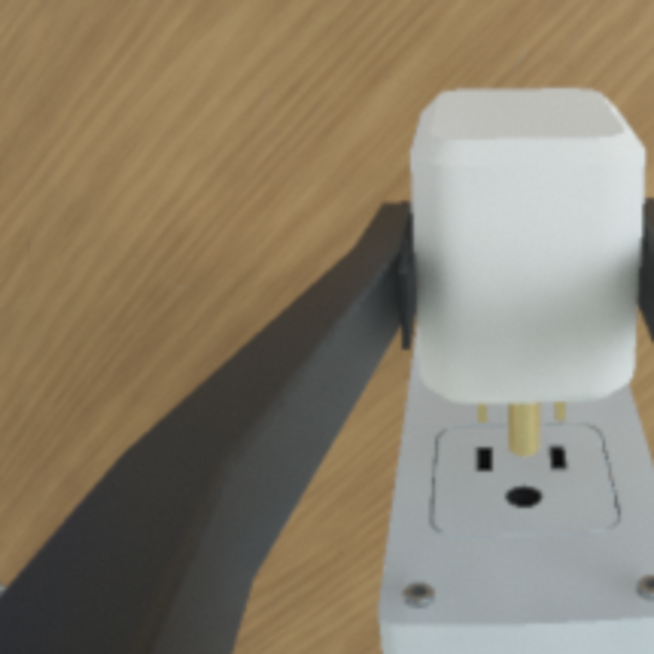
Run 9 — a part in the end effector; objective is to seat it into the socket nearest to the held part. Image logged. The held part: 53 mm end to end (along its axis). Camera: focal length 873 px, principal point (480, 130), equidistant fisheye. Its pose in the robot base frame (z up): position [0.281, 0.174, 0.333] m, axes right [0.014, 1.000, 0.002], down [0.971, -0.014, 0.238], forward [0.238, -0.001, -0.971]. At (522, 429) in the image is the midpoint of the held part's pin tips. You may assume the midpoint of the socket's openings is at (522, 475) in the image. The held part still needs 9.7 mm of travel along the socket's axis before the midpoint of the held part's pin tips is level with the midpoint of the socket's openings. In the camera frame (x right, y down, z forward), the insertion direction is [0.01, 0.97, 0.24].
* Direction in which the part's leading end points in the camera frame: [0.01, 0.97, 0.24]
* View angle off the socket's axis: 54 degrees
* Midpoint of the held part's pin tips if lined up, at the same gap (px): (522, 428)
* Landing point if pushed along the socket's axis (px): (521, 477)
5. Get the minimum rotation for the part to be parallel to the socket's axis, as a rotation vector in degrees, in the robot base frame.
[0, 0, 0]
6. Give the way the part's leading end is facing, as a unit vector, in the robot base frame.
[1.00, 0.00, 0.00]
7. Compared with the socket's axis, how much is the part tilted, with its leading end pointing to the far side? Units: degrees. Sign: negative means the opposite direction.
0
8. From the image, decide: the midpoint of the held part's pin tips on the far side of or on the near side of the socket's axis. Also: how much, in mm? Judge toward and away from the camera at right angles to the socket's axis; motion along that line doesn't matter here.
1 mm to the near side
